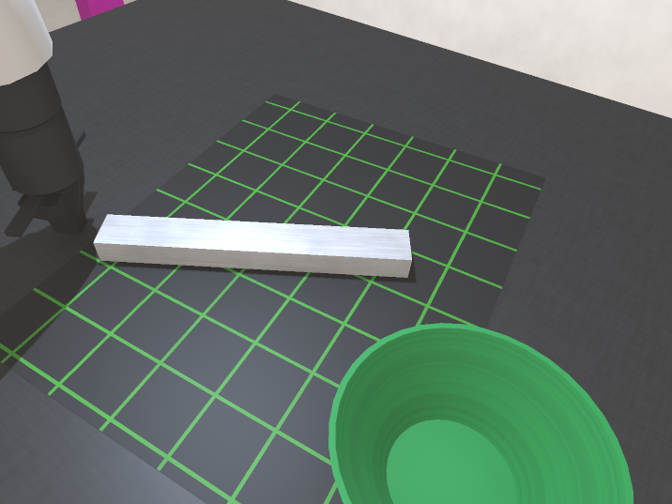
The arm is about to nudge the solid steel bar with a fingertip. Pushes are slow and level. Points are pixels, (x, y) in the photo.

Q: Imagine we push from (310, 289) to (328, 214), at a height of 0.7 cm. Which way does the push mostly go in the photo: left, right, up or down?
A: up

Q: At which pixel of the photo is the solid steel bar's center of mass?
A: (254, 245)

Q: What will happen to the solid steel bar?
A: It slides, and turns counterclockwise by about 30° (seen from above).
